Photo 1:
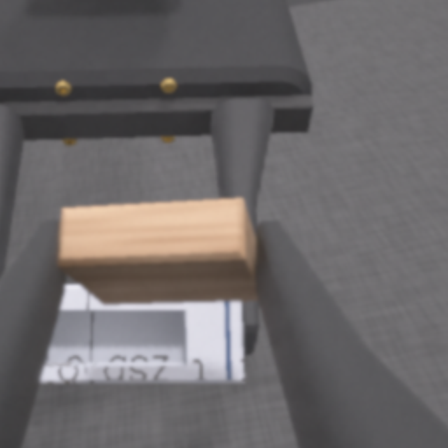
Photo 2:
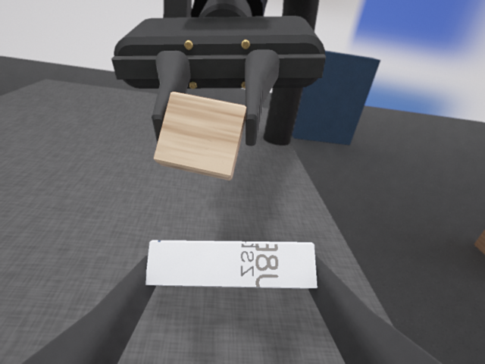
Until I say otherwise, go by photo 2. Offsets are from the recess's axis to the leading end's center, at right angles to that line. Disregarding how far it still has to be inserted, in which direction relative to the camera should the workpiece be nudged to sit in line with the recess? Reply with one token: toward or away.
away

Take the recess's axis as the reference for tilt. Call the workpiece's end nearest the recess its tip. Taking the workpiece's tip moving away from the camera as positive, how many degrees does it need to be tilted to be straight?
-14°

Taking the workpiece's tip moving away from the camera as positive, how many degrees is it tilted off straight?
14°

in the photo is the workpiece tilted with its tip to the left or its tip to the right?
left

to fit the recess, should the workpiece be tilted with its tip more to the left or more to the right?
right

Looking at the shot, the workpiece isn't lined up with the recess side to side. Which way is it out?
Left
